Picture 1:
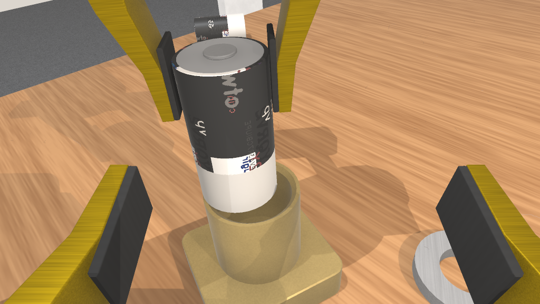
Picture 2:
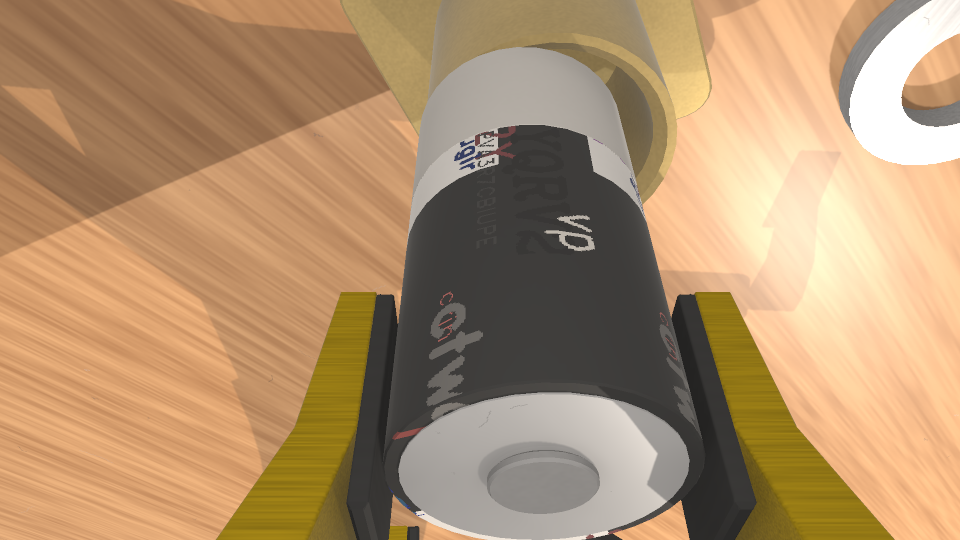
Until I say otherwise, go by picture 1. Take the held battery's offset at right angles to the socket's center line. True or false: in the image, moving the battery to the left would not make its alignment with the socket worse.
False
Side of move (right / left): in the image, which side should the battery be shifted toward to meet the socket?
Right
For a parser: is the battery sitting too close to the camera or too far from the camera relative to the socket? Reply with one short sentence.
It is too far from the camera.
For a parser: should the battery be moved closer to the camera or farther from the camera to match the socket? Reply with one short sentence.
It should be moved closer to the camera.
